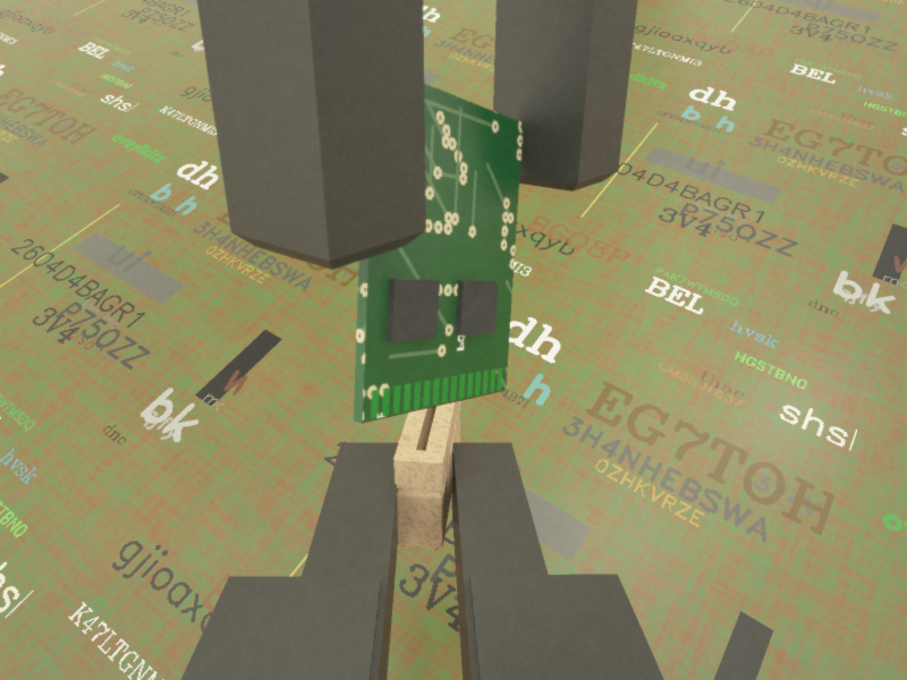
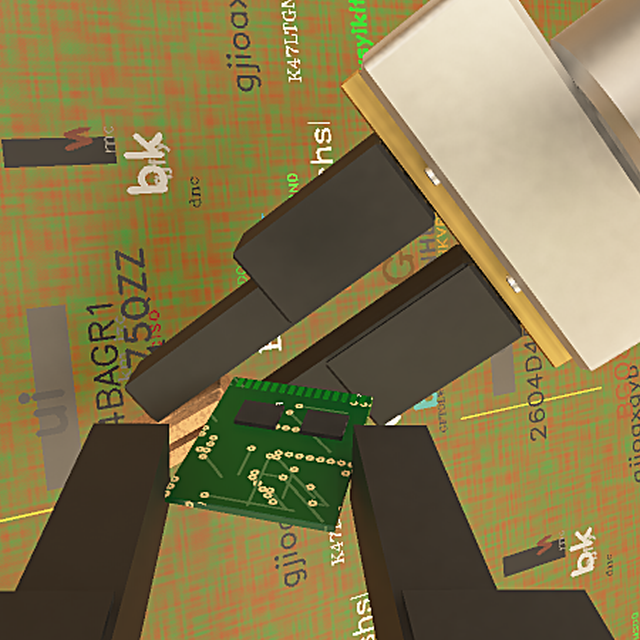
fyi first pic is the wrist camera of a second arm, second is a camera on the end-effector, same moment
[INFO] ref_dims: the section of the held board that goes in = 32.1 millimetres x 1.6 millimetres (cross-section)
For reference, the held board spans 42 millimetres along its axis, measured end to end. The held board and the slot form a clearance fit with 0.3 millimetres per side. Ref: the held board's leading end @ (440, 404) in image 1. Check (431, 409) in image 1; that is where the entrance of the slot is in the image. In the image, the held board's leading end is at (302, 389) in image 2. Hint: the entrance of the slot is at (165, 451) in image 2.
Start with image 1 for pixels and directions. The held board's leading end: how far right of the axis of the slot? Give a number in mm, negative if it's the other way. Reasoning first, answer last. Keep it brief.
Leading end at (440, 404), slot at (431, 409)
Gap along the axis ≈ 29.7 mm
Pushed straight in, it lands at (440, 561)
Its miss has a component of 7.8 px right
Scale that way ≈ 5.07 px/mm
Offset = 7.8 / 5.07 = 1.5 mm
=> 1.5
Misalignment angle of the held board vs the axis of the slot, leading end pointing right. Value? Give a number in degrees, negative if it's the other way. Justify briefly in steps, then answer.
Leading end at (440, 404)
30 mm back along its center line: (451, 190)
If it were straight, that would be at (439, 193)
The difference has a component of 13.1 px right
At about 7.69 px/mm, that's 13.1 / 7.69 = 1.7 mm
Its back end leans asin(1.7 / 30) = 3° that way, so its leading end points left
=> -3
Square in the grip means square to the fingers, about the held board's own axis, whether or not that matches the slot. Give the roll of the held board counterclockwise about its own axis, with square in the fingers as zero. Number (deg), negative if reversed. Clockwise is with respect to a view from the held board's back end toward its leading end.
1
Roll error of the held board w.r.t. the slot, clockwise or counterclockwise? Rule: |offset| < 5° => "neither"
Clockwise
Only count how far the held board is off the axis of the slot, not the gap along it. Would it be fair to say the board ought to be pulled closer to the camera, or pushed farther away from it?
pushed
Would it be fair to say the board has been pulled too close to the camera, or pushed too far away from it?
pulled
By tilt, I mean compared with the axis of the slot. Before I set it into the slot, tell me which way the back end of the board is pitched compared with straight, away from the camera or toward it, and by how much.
Away from the camera by 18°
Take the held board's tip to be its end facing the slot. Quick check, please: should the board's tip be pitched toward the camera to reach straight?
No
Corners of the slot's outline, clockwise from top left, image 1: (435, 376), (444, 376), (425, 450), (415, 450)
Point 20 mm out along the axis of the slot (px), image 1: (430, 330)
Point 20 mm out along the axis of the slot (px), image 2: (155, 490)
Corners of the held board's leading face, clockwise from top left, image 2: (234, 376), (373, 396), (372, 402), (234, 382)
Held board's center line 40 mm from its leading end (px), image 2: (249, 505)
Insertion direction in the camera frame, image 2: [-0.04, -0.30, 0.95]
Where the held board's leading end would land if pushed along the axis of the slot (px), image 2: (297, 342)
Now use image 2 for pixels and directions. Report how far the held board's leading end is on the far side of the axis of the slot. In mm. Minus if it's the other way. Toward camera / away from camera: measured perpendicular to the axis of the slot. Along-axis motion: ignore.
-34.9
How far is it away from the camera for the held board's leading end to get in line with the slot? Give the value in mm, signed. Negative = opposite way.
34.9
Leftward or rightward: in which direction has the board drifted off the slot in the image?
Rightward
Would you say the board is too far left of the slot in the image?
No
